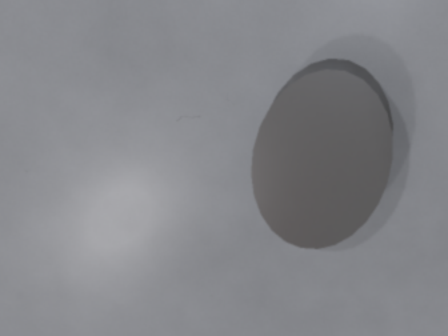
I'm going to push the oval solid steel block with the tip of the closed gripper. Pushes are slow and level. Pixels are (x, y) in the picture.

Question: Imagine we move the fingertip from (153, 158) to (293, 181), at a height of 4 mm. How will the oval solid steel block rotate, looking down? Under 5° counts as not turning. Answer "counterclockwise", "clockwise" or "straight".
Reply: counterclockwise

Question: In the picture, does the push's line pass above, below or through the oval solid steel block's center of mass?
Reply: Below it

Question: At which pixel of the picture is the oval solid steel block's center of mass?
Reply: (323, 159)
